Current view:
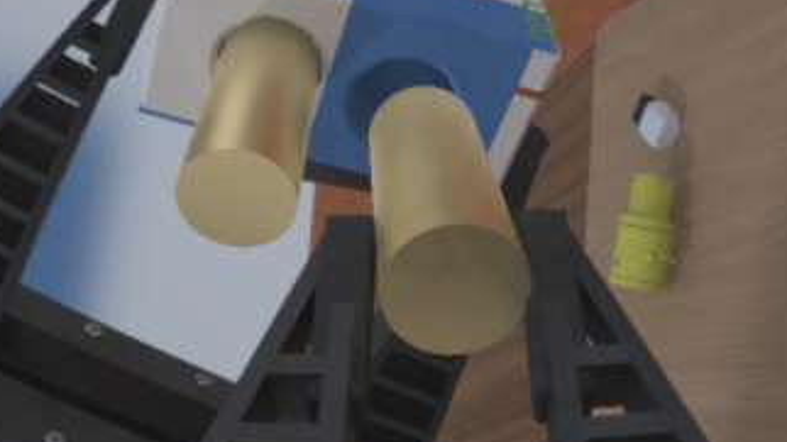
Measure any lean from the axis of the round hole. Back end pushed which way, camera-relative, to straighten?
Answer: Away from the camera.

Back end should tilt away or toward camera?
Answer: away

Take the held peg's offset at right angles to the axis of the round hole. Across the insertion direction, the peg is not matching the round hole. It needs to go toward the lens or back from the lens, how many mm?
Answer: Back from the lens, 2 mm.

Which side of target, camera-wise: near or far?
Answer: Near.

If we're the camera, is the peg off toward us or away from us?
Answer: toward us

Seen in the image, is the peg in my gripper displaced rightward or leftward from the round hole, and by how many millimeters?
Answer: Rightward, 3 mm

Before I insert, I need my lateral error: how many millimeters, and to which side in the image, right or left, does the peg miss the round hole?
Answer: 3 mm, right

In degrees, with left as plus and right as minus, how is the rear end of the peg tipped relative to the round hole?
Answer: -4°

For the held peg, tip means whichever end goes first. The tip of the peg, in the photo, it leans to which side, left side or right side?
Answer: left
